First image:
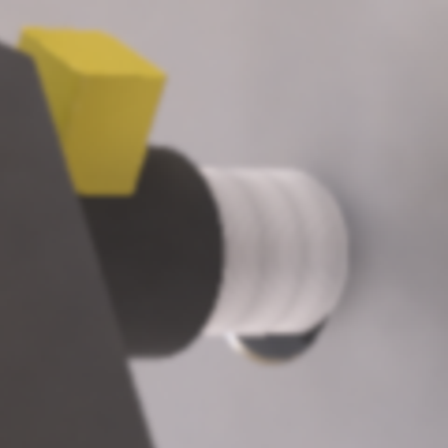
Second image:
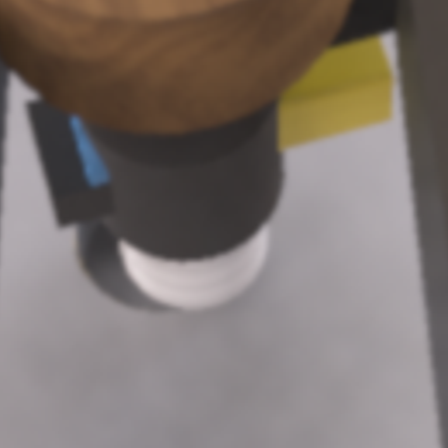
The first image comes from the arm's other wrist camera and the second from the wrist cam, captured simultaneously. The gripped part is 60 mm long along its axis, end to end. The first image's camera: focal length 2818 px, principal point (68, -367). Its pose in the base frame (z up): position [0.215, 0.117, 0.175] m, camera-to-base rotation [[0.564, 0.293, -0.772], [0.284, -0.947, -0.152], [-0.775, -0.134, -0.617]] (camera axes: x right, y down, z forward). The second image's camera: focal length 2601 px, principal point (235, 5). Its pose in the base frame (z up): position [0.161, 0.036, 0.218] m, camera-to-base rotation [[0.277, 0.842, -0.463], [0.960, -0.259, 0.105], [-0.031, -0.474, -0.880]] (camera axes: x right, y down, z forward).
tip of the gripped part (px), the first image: (295, 250)
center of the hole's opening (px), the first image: (269, 269)
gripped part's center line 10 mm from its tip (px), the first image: (190, 251)
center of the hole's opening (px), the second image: (158, 230)
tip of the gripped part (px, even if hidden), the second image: (194, 242)
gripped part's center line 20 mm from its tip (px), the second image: (182, 131)
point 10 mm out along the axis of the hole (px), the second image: (150, 176)
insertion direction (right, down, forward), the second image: [0.03, 0.47, 0.88]
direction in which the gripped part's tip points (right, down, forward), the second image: [0.03, 0.47, 0.88]
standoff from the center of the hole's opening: 0.01 cm
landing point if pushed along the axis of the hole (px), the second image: (195, 243)
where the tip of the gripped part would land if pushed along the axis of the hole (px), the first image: (296, 250)

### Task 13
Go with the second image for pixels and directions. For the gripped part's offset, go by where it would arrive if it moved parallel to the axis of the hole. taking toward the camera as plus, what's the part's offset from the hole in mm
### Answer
+1.5 mm

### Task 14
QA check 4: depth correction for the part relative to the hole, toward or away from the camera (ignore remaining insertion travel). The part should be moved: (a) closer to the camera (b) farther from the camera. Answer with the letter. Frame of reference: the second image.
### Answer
b

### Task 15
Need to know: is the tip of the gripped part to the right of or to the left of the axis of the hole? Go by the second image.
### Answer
right

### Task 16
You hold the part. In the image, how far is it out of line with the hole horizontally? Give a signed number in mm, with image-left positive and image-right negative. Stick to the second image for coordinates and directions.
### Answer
-2.7 mm
